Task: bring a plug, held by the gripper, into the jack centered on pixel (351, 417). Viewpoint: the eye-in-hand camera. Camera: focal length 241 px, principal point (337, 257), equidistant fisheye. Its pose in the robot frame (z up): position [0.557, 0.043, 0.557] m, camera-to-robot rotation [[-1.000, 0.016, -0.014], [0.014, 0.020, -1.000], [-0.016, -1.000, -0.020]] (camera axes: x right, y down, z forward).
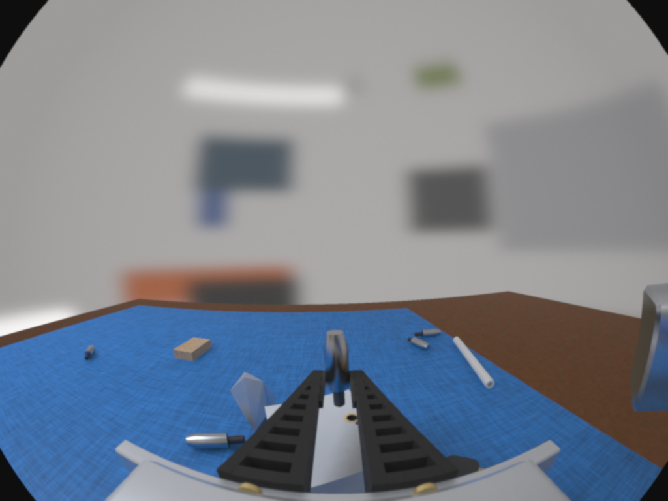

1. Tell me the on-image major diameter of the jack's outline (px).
11 px
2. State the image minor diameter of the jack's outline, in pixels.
6 px
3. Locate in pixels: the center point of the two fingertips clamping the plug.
(337, 373)
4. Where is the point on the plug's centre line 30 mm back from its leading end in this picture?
(335, 349)
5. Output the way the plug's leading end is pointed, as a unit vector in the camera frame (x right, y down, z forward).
[0.06, 1.00, 0.00]
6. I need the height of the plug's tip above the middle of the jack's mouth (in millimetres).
14.8 mm
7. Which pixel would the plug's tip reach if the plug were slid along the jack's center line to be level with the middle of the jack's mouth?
(339, 426)
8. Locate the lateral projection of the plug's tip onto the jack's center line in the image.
(352, 396)
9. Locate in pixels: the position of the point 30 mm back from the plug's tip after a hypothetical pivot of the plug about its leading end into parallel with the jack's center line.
(338, 350)
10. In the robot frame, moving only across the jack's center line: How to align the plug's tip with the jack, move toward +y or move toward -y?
-y
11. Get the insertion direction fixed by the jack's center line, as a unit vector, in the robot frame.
[0.00, 0.00, -1.00]
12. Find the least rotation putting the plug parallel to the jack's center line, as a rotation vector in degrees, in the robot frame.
[-1, -2, 0]
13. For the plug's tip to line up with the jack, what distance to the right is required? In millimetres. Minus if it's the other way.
6.2
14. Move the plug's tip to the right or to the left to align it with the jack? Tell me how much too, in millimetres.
right, 6.2 mm
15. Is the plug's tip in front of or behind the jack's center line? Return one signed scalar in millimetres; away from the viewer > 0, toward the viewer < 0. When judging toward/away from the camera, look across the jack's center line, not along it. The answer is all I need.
-7.9
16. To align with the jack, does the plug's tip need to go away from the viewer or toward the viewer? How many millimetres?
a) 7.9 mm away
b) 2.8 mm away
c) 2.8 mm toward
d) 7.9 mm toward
a
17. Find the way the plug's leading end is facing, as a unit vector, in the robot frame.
[-0.04, 0.02, -1.00]
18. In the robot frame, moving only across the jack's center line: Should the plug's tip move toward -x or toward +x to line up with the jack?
-x
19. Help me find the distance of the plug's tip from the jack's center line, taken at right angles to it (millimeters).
10.0 mm
